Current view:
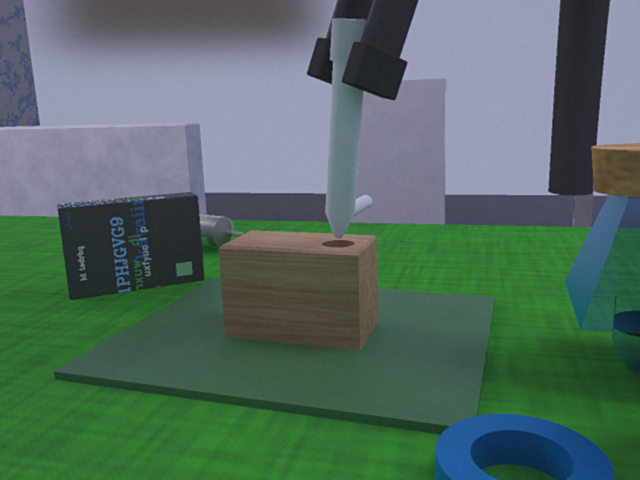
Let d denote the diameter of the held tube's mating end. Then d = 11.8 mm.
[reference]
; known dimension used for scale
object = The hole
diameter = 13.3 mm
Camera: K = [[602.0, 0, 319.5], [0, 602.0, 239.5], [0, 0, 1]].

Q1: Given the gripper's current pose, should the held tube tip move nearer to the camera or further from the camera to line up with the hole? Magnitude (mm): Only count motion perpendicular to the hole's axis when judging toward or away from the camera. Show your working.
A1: Tip at (338, 237), hole at (338, 243)
Gap along the axis ≈ 1.8 mm
Pushed straight in, it lands at (338, 241)
Its miss has a component of 1.8 px further from the camera
Scale that way ≈ 0.58 px/mm
Offset = 1.8 / 0.58 = 3.1 mm
Answer: 3.1 mm nearer
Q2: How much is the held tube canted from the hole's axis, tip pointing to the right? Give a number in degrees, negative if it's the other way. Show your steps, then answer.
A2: Tip at (338, 237)
50 mm back along its center line: (346, 113)
If it were straight, that would be at (335, 111)
The difference has a component of 10.7 px to the right
At about 2.63 px/mm, that's 10.7 / 2.63 = 4.1 mm
Its rear end leans asin(4.1 / 50) = 5° that way, so its tip points to the left
Answer: -5
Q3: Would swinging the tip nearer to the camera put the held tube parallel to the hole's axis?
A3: yes
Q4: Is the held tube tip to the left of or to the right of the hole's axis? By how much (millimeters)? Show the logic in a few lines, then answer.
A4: Tip at (338, 237), hole at (338, 243)
Gap along the axis ≈ 1.8 mm
Pushed straight in, it lands at (338, 241)
Its miss has a component of 0.4 px to the right
Scale that way ≈ 2.48 px/mm
Offset = 0.4 / 2.48 = 0.2 mm
Answer: 0.2 mm right
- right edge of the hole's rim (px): (354, 243)
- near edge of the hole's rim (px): (338, 247)
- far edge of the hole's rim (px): (338, 239)
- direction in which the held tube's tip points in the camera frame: [-0.05, 0.93, 0.36]
